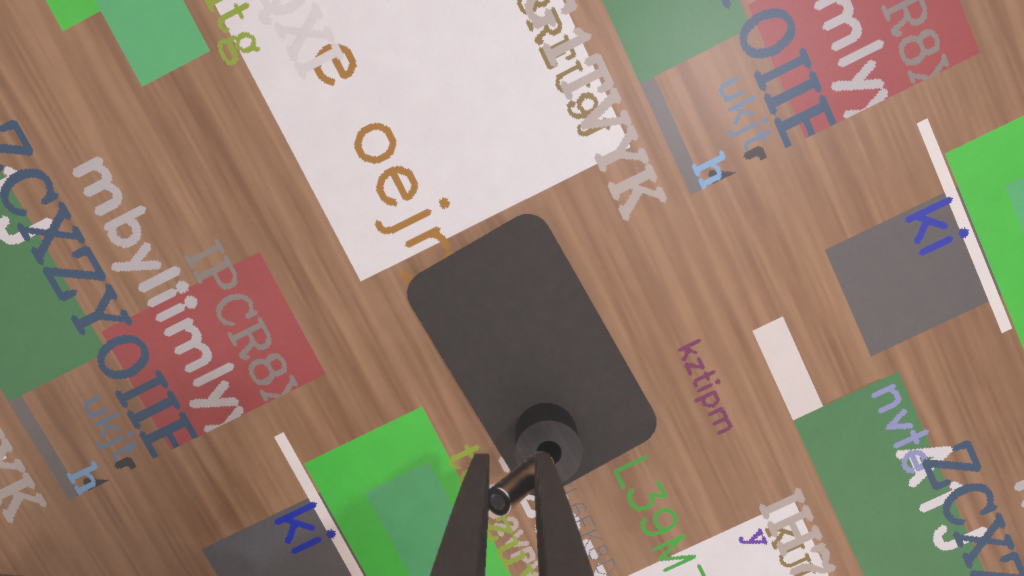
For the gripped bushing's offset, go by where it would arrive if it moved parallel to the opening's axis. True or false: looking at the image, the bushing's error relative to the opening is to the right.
False
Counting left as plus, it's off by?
2.0 mm
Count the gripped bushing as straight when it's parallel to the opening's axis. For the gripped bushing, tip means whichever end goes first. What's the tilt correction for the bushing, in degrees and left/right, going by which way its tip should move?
27° left
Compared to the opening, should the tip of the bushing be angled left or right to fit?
Left.
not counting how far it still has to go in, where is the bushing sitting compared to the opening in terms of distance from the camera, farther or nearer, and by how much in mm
nearer, 1.4 mm
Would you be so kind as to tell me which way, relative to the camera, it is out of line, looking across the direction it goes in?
Toward the camera
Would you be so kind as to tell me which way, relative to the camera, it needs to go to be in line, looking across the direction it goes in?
Away from the camera
